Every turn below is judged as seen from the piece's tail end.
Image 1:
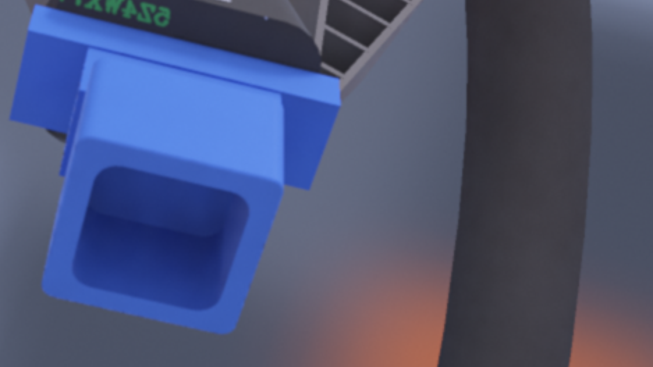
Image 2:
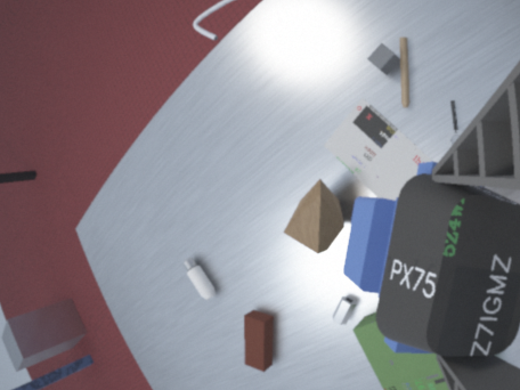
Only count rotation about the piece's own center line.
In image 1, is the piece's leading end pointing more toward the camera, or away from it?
toward
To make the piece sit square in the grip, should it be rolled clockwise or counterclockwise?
counterclockwise
